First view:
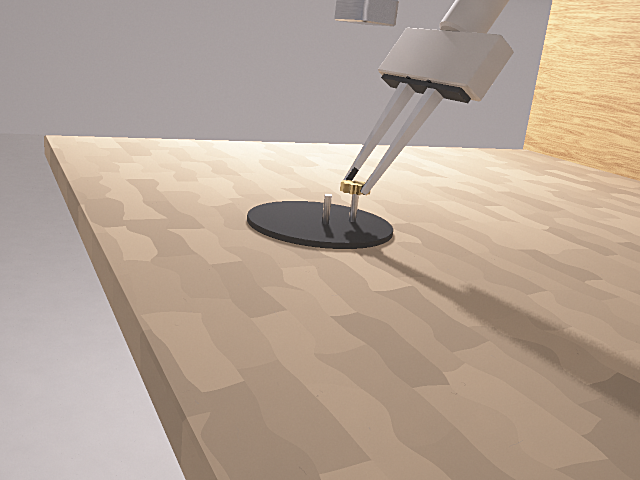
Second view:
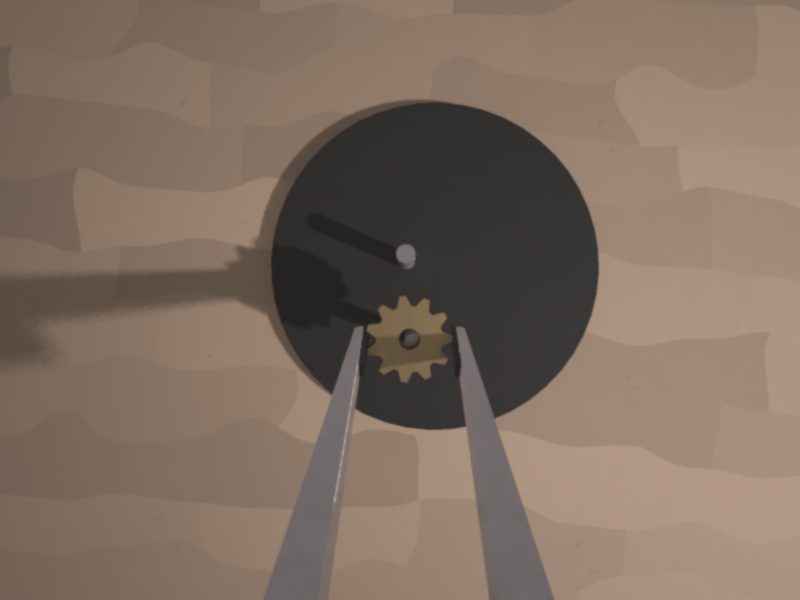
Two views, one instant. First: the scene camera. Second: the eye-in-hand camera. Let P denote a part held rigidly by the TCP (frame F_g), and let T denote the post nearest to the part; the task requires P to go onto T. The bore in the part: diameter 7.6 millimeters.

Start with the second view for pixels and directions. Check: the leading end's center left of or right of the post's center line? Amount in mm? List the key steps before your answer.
Leading end at (408, 336), post at (413, 342)
Gap along the axis ≈ 2.0 mm
Pushed straight on, it lands at (408, 336)
Its miss has a component of 5.4 px left
Scale that way ≈ 2.62 px/mm
Offset = 5.4 / 2.62 = 2.1 mm
Answer: 2.1 mm left

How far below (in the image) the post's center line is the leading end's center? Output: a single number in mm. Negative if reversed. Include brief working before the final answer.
Leading end at (408, 336), post at (413, 342)
Gap along the axis ≈ 2.0 mm
Pushed straight on, it lands at (408, 336)
Its miss has a component of 6.9 px up in the image
Scale that way ≈ 2.62 px/mm
Offset = 6.9 / 2.62 = 2.6 mm
Answer: -2.6
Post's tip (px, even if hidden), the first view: (355, 193)
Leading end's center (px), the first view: (354, 192)
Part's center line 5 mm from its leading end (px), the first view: (355, 187)
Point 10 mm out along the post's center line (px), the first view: (356, 183)
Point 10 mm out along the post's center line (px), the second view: (414, 345)
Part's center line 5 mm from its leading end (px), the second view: (408, 337)
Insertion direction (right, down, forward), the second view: [0.01, 0.01, 1.00]
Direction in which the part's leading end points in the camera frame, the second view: [-0.03, -0.02, 1.00]
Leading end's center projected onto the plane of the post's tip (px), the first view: (354, 194)

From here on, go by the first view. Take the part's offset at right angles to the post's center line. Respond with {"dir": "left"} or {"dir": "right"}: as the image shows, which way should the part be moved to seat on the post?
{"dir": "right"}

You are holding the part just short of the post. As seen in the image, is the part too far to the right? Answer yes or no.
No
